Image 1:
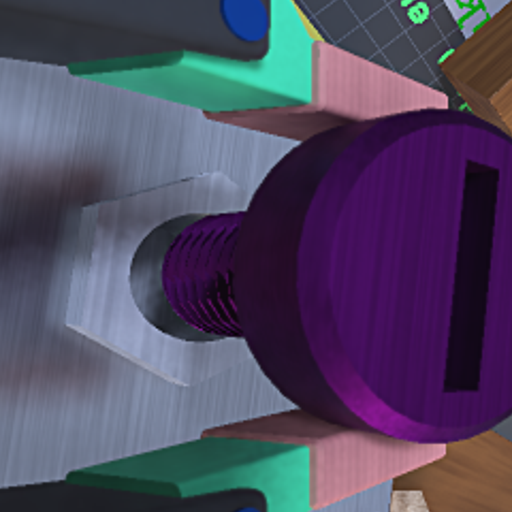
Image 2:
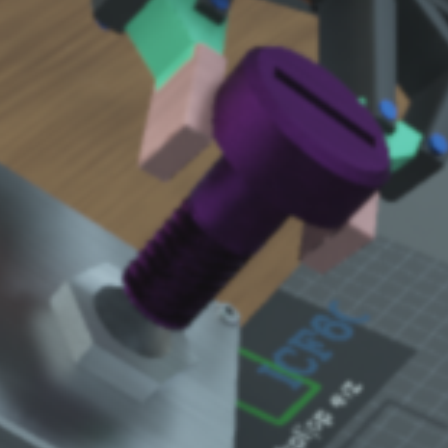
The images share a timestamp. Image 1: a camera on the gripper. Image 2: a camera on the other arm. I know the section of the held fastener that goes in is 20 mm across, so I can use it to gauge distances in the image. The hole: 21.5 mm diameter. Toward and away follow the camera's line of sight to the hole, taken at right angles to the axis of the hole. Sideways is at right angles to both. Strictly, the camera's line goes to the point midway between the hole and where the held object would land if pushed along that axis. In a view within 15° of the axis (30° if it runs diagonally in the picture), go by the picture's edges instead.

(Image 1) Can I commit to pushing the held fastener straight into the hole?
Yes. It's lined up and straight, so slide it straight in.
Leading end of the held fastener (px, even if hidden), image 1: [229, 275]
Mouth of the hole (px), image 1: [206, 277]
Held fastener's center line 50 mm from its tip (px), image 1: [428, 276]
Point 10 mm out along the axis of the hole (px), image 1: [235, 277]
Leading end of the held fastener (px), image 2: [155, 299]
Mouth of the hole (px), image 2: [133, 321]
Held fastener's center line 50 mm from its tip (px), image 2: [300, 136]
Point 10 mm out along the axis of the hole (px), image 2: [159, 292]
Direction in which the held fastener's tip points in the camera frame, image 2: [-0.55, 0.57, 0.61]
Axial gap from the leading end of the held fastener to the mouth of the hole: 8.0 mm
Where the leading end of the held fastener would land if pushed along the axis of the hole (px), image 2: [134, 322]
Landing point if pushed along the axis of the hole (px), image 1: [206, 274]
